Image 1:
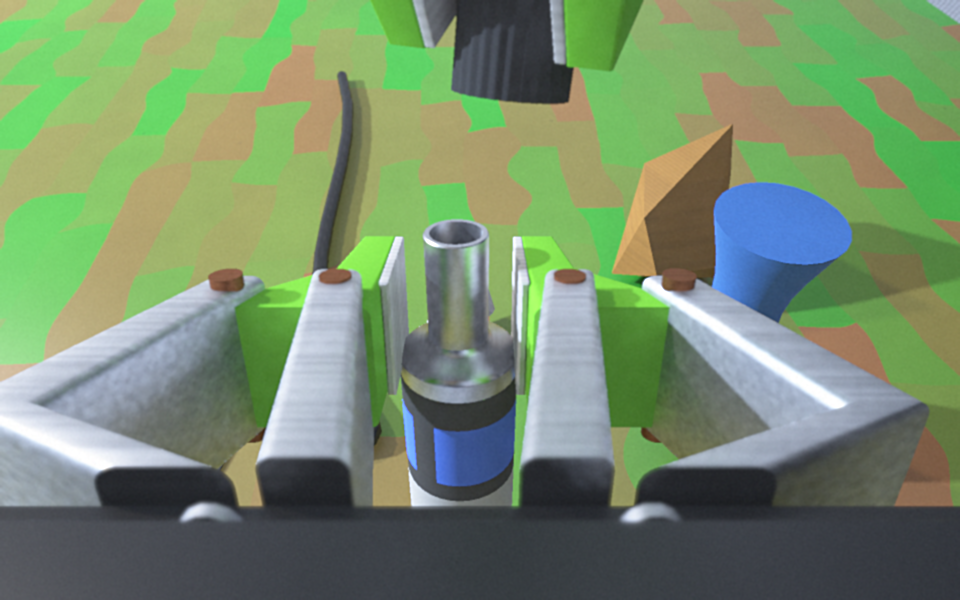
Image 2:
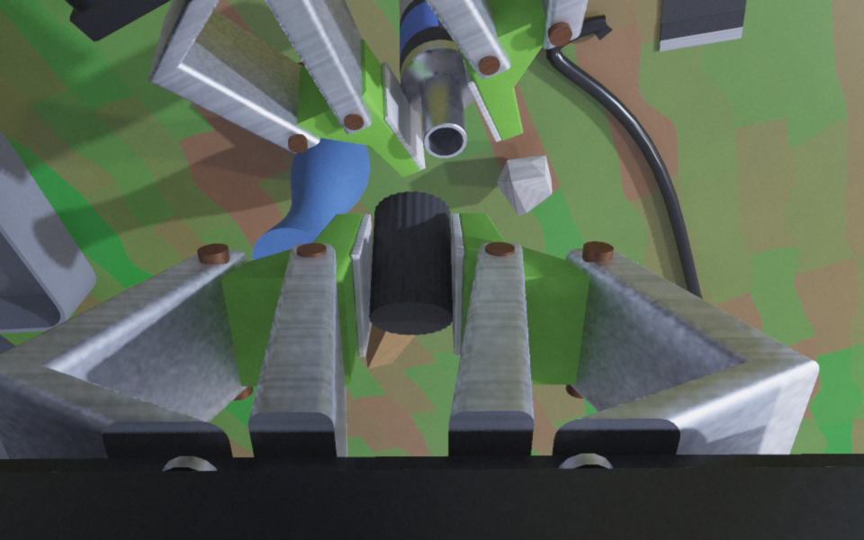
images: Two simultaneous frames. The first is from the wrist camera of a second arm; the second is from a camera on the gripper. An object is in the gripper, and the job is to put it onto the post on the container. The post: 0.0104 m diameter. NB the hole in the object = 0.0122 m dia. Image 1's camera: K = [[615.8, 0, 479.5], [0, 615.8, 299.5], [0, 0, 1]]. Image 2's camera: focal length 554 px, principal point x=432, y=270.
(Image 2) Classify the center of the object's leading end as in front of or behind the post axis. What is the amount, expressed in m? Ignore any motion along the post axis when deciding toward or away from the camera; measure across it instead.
Behind, 0.001 m
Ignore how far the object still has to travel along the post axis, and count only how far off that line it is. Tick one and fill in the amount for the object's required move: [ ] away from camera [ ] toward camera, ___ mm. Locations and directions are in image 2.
Toward camera, 1 mm
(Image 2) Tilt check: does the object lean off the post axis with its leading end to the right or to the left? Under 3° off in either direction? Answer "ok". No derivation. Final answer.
ok
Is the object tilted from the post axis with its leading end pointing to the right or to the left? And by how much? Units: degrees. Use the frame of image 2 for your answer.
Right, 2°
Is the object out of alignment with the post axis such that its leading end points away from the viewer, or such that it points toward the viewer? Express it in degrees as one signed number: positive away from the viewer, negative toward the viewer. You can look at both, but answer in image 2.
-9
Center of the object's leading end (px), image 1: x=509, y=95
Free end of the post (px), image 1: x=456, y=232
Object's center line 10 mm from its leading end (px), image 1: x=518, y=14
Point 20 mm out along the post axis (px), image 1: x=453, y=103
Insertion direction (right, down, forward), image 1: [0.00, 0.85, 0.53]
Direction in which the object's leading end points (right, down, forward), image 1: [-0.09, 0.91, 0.41]
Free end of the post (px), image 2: x=445, y=141
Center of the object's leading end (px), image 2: x=412, y=213
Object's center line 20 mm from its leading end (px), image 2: x=411, y=299
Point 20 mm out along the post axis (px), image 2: x=450, y=203
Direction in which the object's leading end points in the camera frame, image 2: [-0.01, -0.88, 0.48]
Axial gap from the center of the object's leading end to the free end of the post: 0.022 m
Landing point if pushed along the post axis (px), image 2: x=410, y=146
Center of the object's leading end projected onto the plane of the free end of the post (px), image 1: x=506, y=239
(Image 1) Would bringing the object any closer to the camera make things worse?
Yes
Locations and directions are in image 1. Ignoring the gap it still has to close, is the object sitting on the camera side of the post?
Yes
